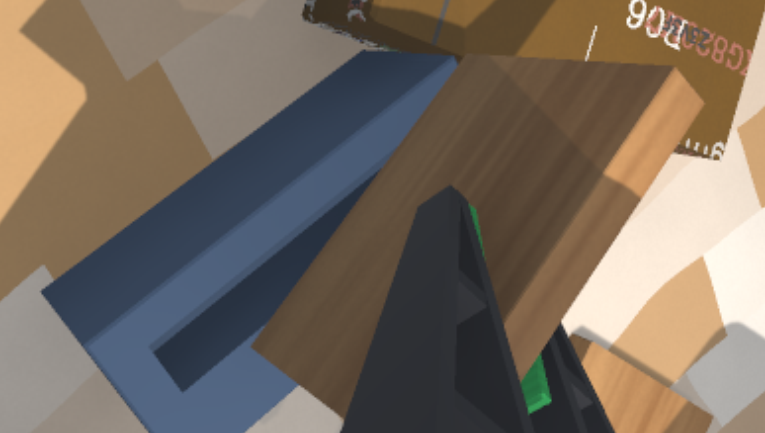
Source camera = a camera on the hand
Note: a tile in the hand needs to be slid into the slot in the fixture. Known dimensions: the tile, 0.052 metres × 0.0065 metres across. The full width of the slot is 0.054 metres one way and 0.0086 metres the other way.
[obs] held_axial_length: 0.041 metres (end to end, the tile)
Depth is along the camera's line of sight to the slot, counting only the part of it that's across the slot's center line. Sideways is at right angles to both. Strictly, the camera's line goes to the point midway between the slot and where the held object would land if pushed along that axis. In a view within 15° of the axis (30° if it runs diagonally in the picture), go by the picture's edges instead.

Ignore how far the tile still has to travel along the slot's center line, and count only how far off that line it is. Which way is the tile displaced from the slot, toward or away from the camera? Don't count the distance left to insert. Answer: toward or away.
away
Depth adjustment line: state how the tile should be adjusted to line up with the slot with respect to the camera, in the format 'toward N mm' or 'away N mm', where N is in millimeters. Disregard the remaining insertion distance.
toward 4.7 mm
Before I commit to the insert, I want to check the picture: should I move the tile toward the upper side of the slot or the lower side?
Move it toward the lower side in the picture.
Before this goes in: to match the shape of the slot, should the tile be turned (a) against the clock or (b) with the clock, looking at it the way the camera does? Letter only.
b
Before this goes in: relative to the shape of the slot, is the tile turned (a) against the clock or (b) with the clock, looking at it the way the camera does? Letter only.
a
